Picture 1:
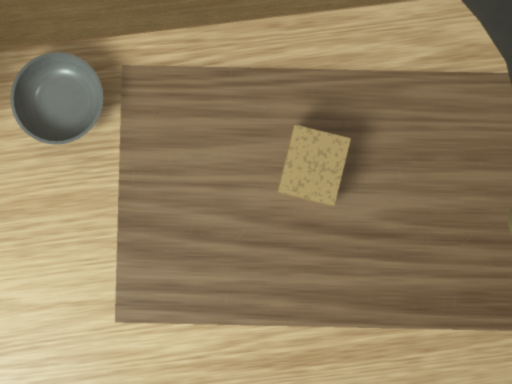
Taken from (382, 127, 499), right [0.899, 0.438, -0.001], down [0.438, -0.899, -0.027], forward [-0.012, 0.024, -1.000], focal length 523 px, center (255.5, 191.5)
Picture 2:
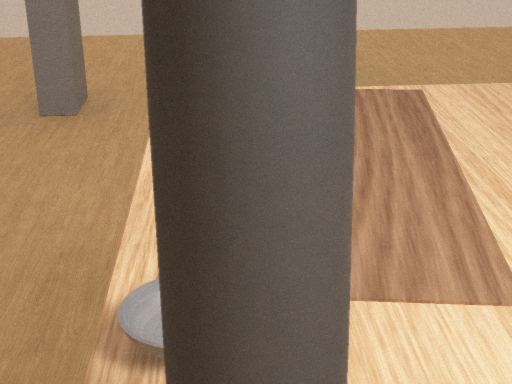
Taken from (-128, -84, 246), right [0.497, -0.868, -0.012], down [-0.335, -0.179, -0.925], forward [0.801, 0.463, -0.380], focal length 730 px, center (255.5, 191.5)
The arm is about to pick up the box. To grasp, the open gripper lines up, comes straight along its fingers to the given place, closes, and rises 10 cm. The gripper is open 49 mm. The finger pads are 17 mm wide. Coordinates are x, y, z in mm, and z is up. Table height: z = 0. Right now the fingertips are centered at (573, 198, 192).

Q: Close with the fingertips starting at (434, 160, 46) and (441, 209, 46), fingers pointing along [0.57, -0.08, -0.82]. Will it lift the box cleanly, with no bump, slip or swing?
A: No.
